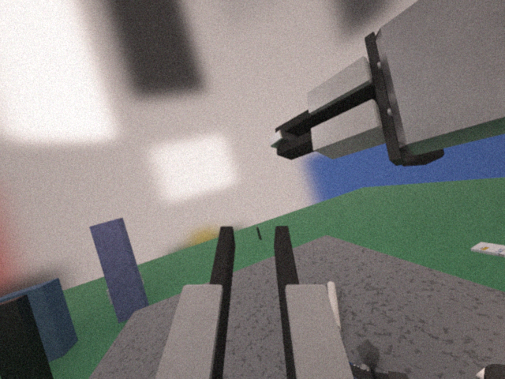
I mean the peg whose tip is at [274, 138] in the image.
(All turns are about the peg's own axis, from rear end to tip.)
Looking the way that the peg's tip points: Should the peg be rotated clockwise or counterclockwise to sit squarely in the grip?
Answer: counterclockwise
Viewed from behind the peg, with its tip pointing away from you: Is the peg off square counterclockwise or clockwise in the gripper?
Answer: clockwise
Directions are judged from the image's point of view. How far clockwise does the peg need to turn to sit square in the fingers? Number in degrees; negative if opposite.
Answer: 10
